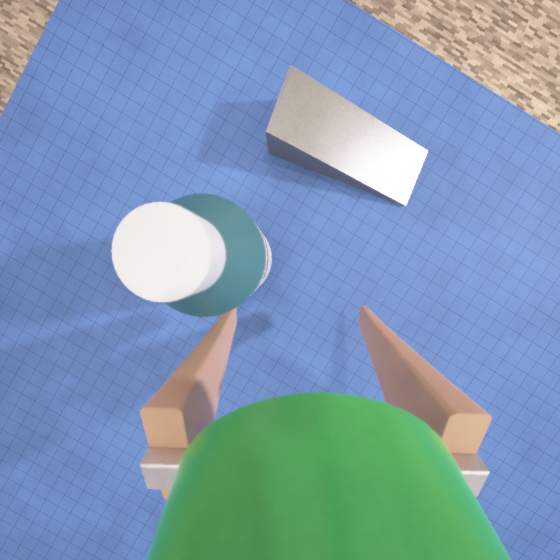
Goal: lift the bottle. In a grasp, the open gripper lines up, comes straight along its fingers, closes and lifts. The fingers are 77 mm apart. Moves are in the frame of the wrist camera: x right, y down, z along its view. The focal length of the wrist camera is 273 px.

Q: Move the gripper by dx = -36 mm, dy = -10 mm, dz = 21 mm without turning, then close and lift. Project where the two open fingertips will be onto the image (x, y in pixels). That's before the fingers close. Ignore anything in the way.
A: [190, 295] and [299, 296]

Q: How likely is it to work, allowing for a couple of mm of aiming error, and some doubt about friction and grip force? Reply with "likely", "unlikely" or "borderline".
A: unlikely
